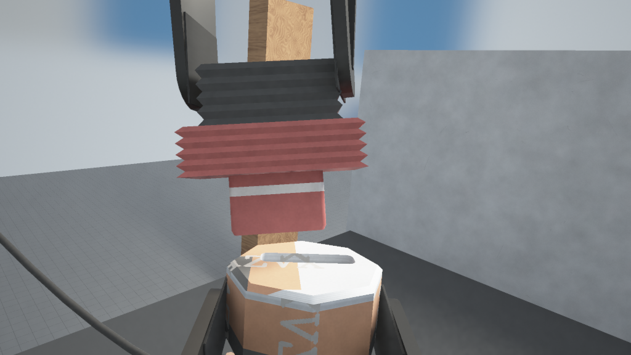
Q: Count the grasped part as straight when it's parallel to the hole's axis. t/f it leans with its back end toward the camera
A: false

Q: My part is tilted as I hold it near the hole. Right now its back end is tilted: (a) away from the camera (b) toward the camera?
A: a

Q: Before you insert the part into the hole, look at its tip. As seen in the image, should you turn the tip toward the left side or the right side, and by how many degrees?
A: The left side, 7 degrees

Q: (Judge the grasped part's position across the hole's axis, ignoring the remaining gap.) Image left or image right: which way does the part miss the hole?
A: Image left

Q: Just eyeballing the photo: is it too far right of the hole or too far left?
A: It's too far left.

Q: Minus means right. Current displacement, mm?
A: 10 mm
